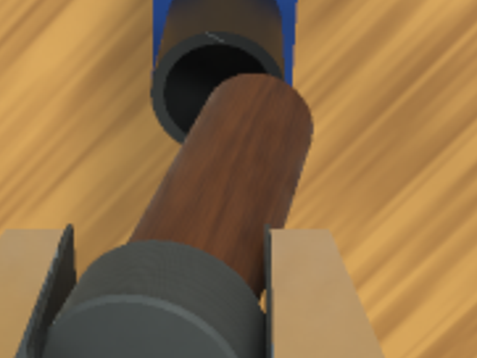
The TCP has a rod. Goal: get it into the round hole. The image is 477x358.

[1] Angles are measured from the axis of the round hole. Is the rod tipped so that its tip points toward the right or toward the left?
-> Its tip points toward the right.
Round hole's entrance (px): x=218, y=94
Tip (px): x=257, y=125
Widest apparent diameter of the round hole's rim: 109 px
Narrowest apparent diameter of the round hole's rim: 99 px
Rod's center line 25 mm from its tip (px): x=220, y=209
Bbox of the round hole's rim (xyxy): [164, 44, 272, 143]
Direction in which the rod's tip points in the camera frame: [0.18, -0.35, 0.92]
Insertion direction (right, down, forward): [0.00, -0.36, 0.93]
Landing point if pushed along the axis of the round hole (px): x=257, y=99
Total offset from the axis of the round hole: 6.1 mm
